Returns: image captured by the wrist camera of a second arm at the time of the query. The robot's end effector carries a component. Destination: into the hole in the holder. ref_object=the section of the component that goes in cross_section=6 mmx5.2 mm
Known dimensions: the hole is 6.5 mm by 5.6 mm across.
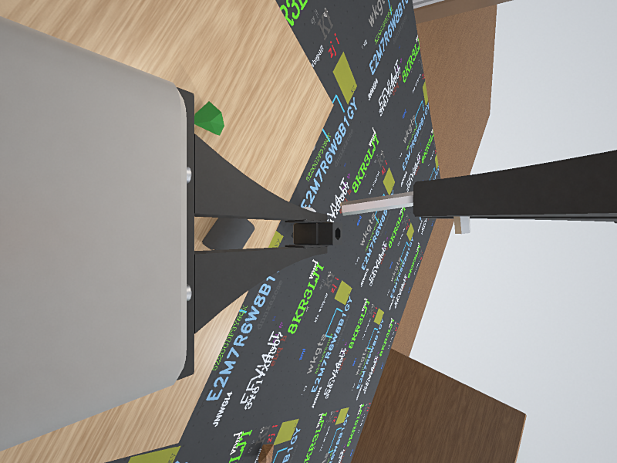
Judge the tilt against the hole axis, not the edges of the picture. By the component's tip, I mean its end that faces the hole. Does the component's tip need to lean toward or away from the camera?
It needs to lean away from the camera.
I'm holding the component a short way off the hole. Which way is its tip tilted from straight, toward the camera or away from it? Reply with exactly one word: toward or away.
toward
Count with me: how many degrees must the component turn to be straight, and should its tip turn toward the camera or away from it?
24.2 degrees, away from the camera.
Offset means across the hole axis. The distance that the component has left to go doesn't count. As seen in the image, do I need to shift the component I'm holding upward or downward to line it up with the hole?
downward
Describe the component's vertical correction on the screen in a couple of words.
Move it down
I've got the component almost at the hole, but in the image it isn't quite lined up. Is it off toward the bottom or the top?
top
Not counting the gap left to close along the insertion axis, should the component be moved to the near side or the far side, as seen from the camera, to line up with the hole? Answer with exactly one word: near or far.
far
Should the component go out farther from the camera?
Yes
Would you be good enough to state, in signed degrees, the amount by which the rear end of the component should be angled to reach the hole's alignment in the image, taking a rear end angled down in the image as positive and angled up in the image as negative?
+6.3°
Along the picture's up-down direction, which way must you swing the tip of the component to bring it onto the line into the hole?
Upward
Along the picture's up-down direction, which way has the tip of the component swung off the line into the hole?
Downward
